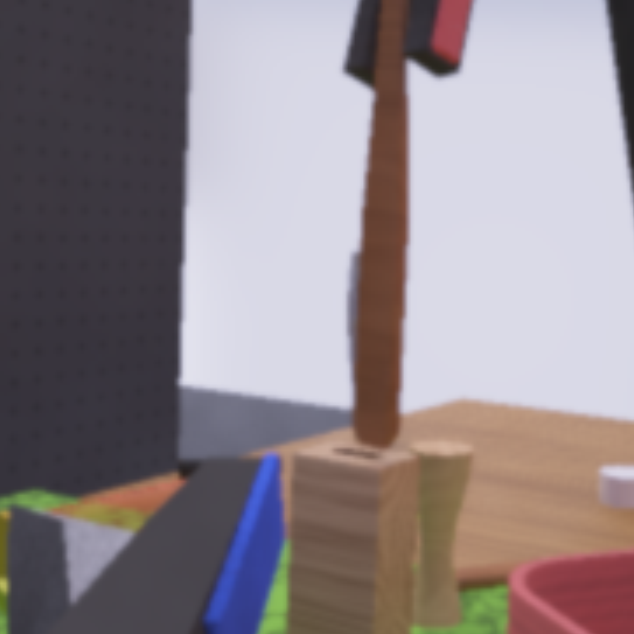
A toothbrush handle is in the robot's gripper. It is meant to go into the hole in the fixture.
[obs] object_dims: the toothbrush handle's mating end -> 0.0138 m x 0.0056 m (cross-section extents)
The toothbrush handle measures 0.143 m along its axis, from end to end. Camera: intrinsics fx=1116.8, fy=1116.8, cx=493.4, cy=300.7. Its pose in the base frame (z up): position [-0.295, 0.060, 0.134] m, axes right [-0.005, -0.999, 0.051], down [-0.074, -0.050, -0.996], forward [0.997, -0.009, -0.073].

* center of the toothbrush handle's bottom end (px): (375, 446)
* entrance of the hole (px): (356, 453)
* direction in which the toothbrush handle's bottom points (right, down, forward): [-0.06, 0.99, 0.12]
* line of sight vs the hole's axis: 78°
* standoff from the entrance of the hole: 2.8 mm
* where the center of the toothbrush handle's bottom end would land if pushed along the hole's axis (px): (374, 457)
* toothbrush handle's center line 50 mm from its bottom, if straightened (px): (383, 251)
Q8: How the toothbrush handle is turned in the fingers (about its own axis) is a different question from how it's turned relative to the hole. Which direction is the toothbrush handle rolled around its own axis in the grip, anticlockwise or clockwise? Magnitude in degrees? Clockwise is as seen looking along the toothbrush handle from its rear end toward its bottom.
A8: Hard to tell from this view: probably between 10° clockwise and 21° anticlockwise. A closer look or another angle would help.
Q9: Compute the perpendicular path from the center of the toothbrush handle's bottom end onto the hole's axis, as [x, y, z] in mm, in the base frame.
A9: [3.5, 4.9, 0.0]
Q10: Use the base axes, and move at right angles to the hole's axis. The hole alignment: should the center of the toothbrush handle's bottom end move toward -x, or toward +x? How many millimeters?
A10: Can't tell exactly from this view: probably between 5.0 mm -x and 11.0 mm +x. A closer look or another angle would help.
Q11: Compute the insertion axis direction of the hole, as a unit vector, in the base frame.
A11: [0.00, 0.00, -1.00]
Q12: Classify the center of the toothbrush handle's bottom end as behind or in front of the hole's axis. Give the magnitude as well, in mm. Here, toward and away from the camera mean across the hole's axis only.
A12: Hard to tell from this view: somewhere between 11.0 mm in front and 7.0 mm behind. I'd look again from closer, or from another side.
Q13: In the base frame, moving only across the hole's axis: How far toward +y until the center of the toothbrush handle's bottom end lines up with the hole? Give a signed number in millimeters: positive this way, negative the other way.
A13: 4.9
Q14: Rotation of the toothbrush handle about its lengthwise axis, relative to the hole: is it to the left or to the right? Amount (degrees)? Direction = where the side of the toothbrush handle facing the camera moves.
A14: Can't tell exactly from this view: somewhere between 11° left and 19° right. I'd look again from closer, or from another side.
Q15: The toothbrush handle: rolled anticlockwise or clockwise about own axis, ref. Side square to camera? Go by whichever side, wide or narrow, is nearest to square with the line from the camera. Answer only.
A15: clockwise
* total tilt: 3°
